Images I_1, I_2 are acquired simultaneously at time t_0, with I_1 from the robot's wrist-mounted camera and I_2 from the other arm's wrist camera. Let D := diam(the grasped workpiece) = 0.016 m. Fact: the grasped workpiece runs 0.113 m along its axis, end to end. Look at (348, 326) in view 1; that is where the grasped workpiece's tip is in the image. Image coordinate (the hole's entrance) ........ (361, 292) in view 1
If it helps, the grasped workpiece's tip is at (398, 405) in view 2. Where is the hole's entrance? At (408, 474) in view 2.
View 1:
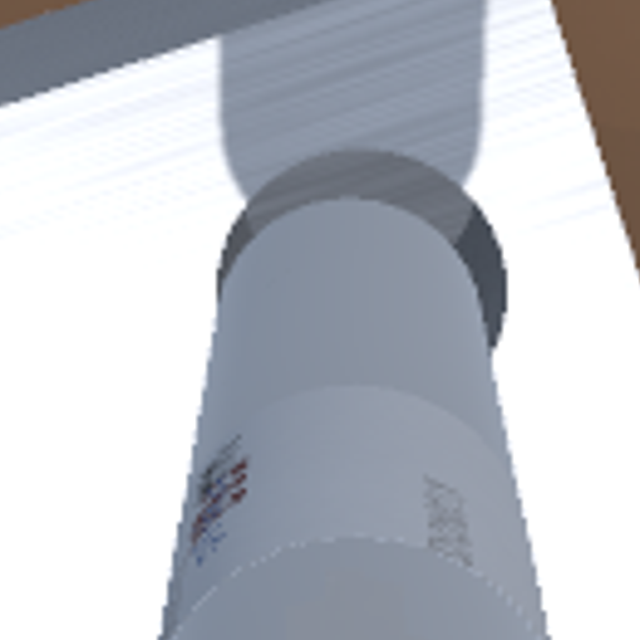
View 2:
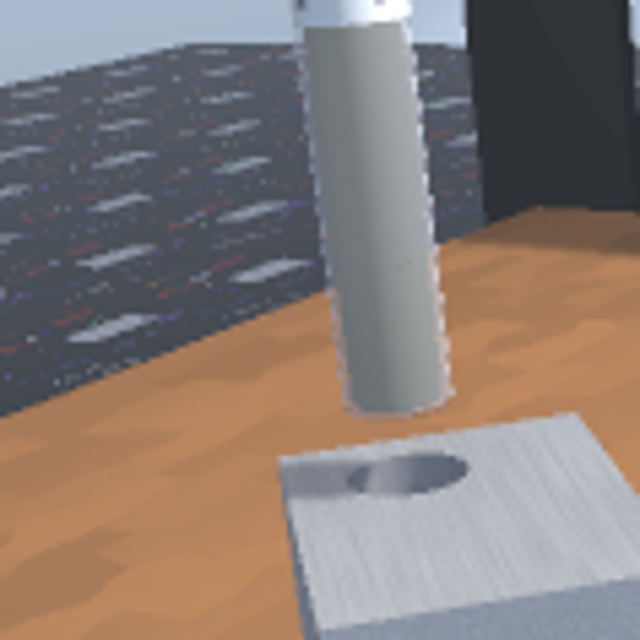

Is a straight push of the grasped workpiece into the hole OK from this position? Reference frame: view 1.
Yes. It's lined up and straight, so push it straight in.
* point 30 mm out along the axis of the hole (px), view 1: (365, 389)
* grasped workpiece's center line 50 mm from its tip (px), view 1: (352, 523)
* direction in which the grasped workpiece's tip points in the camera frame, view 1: [0.00, -0.16, 0.99]
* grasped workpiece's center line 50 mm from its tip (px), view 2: (357, 65)
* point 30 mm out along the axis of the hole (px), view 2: (384, 280)
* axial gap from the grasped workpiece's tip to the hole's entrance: 11.2 mm
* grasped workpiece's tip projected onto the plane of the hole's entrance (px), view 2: (407, 476)
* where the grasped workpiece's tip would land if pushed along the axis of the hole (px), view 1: (348, 293)
